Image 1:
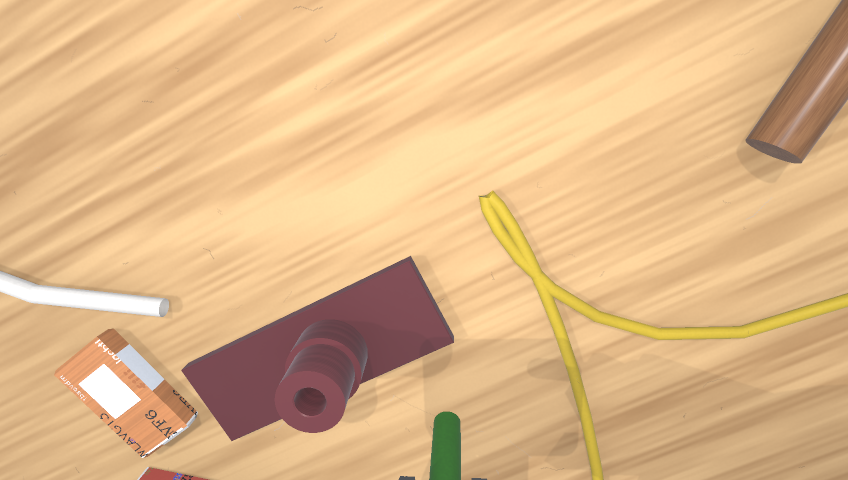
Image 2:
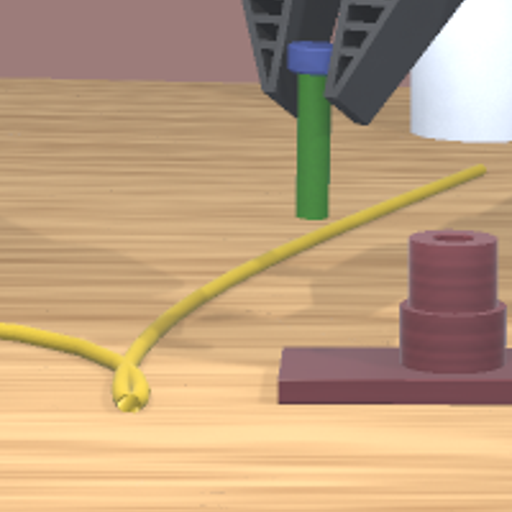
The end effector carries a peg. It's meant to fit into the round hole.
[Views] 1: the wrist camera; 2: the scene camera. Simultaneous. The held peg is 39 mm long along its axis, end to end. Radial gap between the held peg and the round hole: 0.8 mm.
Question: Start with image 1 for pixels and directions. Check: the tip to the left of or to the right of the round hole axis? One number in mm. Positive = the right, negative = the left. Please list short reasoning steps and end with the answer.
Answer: Tip at [447, 423], round hole at [309, 402]
Gap along the axis ≈ 0.3 mm
Pushed straight in, it lands at [447, 422]
Its miss has a component of 138.4 px to the right
Scale that way ≈ 3.62 px/mm
Offset = 138.4 / 3.62 = 38.2 mm
So: 38.2
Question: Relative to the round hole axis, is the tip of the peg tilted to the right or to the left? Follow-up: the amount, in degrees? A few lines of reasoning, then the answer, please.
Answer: Tip at [447, 423]
10 mm back along its center line: [446, 447]
If it were straight, that would be at [447, 448]
The difference has a component of 1.5 px to the left
At about 3.91 px/mm, that's 1.5 / 3.91 = 0.4 mm
Its back end leans asin(0.4 / 10) = 2° that way, so its tip points to the right
So: right, 2°
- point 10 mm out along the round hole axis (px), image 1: [299, 426]
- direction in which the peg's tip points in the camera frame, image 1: [0.07, -0.26, 0.96]
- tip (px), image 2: [312, 216]
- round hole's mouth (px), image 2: [453, 237]
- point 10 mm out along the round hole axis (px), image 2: [453, 192]
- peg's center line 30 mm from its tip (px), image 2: [315, 85]
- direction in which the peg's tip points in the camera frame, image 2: [-0.08, 0.96, 0.28]
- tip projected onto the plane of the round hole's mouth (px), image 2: [312, 218]
